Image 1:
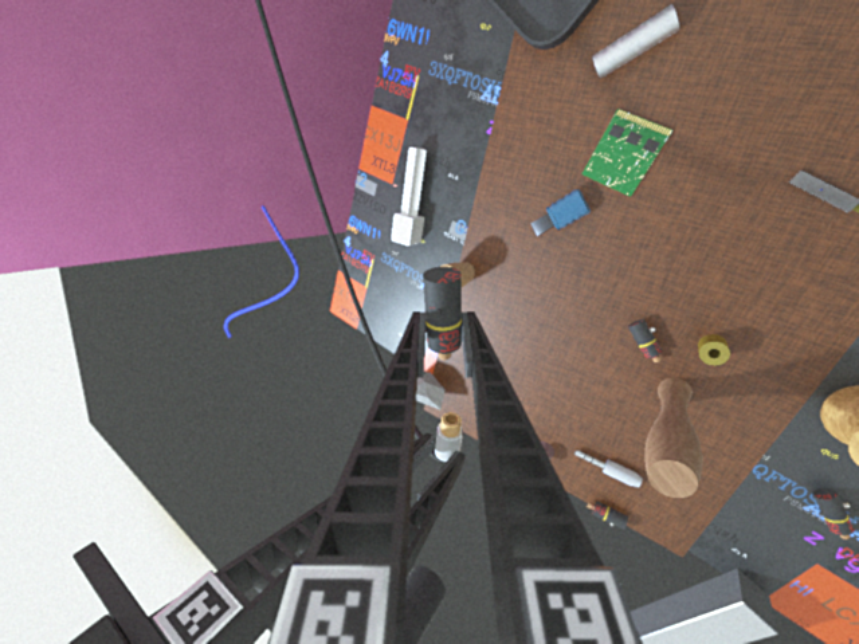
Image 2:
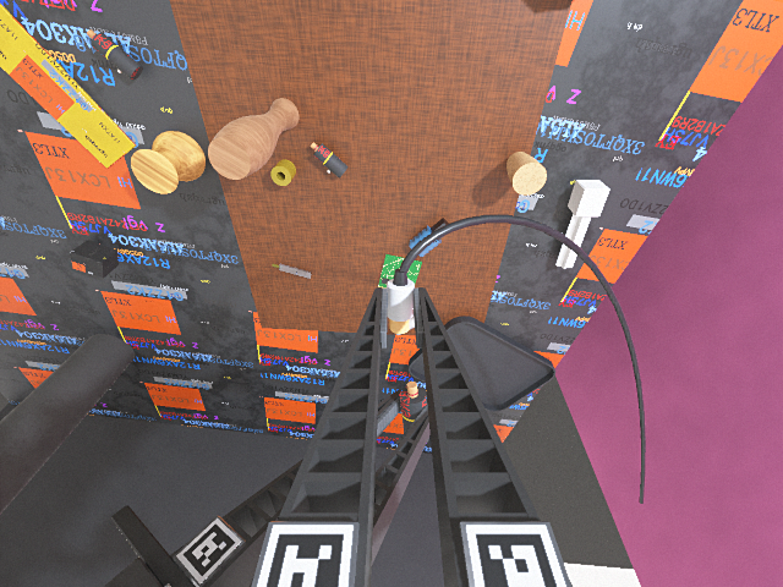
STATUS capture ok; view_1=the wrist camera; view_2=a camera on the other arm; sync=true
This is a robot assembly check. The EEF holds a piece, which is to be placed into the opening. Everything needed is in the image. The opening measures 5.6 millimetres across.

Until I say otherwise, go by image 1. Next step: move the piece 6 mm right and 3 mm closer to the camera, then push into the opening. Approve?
Not yet. Swing the piece's back end 6° right, pivoting on its tip. Then make that move, and slide it straight in.
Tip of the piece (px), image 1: x=444, y=356
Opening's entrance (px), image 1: x=451, y=419
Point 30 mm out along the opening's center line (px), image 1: x=458, y=369
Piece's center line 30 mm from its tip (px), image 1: x=442, y=292
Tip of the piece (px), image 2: x=411, y=384
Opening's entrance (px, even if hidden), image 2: x=399, y=329
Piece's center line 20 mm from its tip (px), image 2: x=414, y=413
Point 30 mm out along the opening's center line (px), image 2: x=398, y=378
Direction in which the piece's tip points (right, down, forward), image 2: [-0.10, -0.90, -0.43]
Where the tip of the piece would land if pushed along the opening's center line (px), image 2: x=414, y=329
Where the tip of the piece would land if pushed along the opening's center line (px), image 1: x=439, y=412

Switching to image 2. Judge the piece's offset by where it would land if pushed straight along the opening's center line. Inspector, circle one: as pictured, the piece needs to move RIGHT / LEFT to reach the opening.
Left

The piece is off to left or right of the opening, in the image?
Right

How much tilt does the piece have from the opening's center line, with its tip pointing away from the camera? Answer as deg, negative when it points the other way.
2
